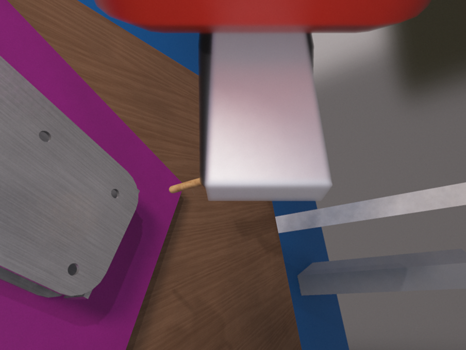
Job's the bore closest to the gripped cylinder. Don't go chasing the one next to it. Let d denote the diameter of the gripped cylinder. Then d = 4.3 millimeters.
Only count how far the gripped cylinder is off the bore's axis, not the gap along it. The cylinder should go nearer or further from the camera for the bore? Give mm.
Nearer, 5 mm.
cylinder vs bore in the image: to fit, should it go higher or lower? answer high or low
high
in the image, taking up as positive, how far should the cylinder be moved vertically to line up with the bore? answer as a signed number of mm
+7 mm
